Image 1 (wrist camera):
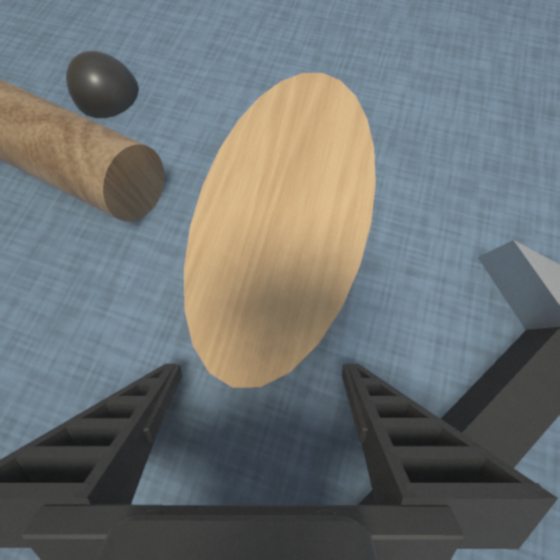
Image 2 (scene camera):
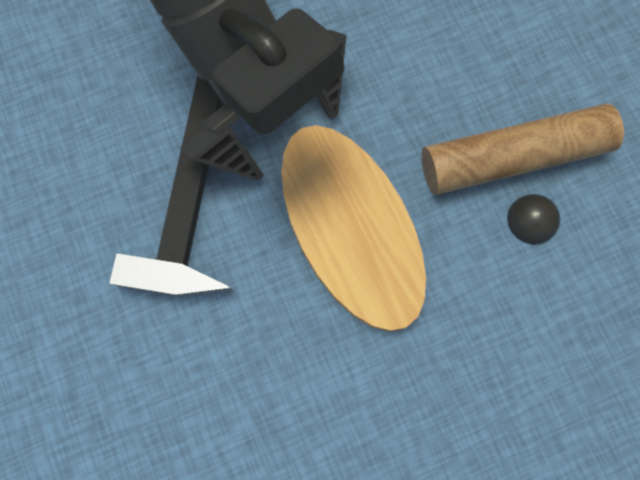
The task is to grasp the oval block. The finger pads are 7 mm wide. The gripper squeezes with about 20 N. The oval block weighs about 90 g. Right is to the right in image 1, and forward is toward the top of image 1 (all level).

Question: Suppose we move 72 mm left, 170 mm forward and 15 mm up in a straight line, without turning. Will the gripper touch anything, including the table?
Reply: Yes.
